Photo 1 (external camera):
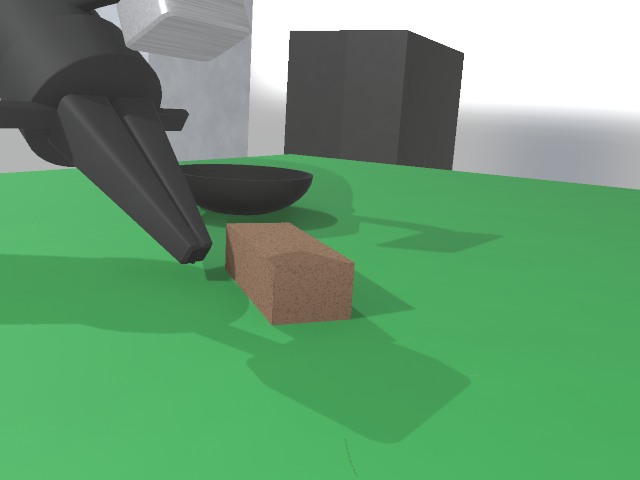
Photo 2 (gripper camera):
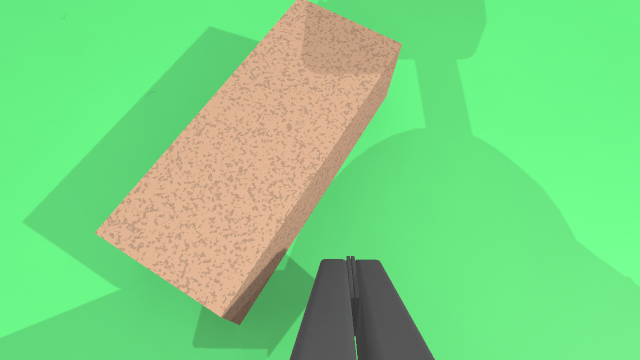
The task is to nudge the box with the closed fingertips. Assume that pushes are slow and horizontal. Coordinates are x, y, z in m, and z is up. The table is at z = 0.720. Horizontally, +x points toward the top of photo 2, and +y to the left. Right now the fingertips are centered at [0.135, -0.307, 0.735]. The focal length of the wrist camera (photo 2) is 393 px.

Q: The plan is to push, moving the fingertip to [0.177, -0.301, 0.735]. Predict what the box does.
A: It slides, and turns counterclockwise by about 15° (seen from above).

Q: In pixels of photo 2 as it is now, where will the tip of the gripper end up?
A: [324, 135]

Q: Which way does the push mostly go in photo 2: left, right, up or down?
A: up

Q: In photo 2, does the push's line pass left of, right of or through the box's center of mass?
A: Right of it
